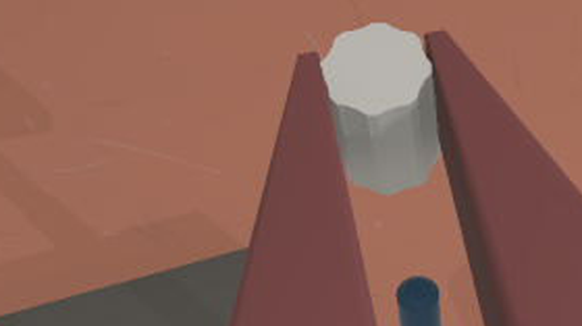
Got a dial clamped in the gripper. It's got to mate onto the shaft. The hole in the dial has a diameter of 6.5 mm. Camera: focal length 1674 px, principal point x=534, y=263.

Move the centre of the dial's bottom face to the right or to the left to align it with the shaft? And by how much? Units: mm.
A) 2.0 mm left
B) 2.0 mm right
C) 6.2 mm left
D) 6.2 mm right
B

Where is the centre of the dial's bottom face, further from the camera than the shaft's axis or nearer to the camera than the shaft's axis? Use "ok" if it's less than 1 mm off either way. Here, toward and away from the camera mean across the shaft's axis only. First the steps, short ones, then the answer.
Leading end at x=389, y=151, shaft at x=417, y=289
Gap along the axis ≈ 1.0 mm
Pushed straight on, it lands at x=390, y=156
Its miss has a component of 134.9 px further from the camera
Scale that way ≈ 5.49 px/mm
Offset = 134.9 / 5.49 = 24.6 mm
Final answer: further

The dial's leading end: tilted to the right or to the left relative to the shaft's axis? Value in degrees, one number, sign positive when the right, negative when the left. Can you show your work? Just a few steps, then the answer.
Leading end at x=389, y=151
20 mm back along its center line: x=377, y=78
If it were straight, that would be at x=380, y=65
The difference has a component of 4.5 px to the left
At about 7.11 px/mm, that's 4.5 / 7.11 = 0.6 mm
Its top leans asin(0.6 / 20) = 2° that way, so its leading end points to the right
Final answer: +2

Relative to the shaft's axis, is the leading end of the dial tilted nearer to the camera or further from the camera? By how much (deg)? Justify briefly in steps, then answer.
Leading end at x=389, y=151
20 mm back along its center line: x=377, y=78
If it were straight, that would be at x=380, y=65
The difference has a component of 12.1 px nearer to the camera
At about 5.4 px/mm, that's 12.1 / 5.4 = 2.2 mm
Its top leans asin(2.2 / 20) = 6° that way, so its leading end points further from the camera
Final answer: further, 6 degrees
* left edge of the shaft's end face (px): x=404, y=290
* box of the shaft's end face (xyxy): [404, 278, 429, 299]
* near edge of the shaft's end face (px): x=418, y=299
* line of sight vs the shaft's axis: 33 degrees
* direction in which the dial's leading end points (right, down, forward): [0.01, 0.46, 0.89]
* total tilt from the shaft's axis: 7 degrees
